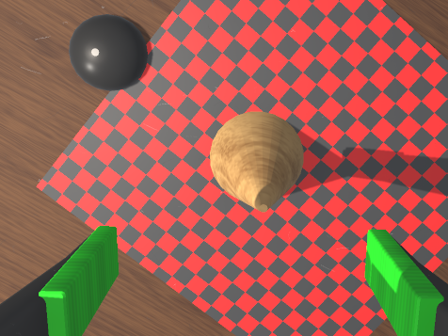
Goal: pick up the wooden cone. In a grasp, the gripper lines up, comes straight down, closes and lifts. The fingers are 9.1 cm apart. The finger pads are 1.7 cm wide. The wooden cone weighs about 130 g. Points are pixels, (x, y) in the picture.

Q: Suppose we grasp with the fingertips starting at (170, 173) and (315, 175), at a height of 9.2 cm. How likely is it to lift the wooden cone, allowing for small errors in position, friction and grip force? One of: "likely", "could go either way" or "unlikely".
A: could go either way
